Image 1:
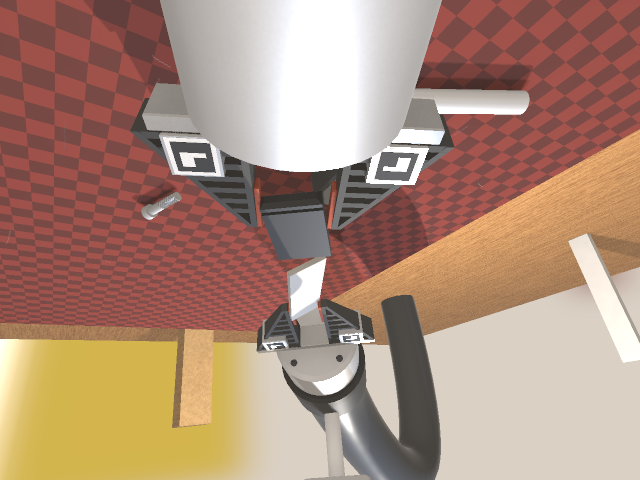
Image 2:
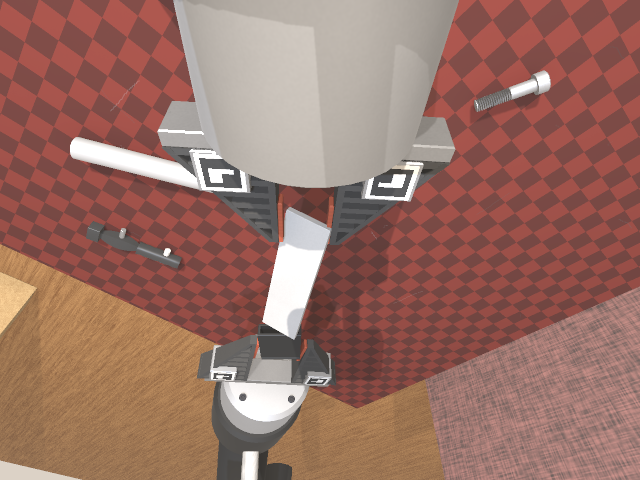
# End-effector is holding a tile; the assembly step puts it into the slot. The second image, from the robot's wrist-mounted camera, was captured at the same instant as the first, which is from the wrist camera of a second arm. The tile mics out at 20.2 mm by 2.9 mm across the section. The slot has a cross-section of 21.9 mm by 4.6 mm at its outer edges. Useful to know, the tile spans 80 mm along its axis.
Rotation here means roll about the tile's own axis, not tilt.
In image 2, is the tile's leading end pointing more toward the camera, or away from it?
away
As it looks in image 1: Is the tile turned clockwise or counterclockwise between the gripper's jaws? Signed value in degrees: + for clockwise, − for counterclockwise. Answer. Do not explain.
-26
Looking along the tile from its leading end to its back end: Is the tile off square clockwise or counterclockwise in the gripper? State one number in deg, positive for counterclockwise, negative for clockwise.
26
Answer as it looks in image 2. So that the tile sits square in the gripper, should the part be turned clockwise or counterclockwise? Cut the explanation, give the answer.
counterclockwise
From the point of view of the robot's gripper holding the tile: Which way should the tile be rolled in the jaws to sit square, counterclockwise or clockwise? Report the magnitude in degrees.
26° counterclockwise
